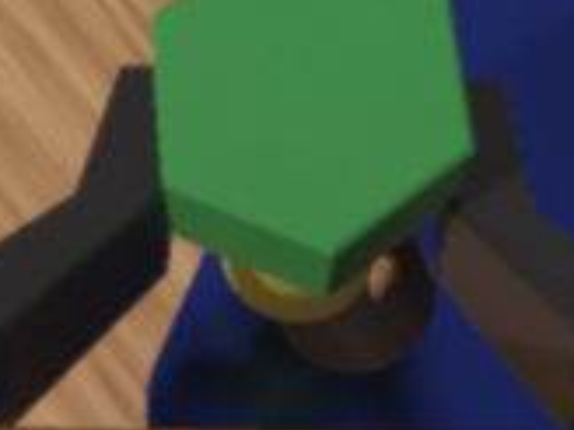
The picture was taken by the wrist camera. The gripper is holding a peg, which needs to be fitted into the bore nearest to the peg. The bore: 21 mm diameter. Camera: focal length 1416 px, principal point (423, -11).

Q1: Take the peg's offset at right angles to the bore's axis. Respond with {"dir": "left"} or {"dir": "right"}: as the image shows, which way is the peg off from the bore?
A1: {"dir": "left"}

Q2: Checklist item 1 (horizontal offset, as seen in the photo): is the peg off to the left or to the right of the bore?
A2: Left

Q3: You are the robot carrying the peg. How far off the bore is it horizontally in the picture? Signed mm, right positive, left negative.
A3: -7.2 mm

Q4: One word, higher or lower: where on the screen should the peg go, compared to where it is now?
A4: lower

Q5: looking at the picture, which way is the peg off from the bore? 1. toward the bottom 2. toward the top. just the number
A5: 2

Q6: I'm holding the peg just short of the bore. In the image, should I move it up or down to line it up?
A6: down

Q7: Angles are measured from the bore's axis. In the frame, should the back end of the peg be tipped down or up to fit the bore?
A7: up

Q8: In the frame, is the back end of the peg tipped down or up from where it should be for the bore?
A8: down
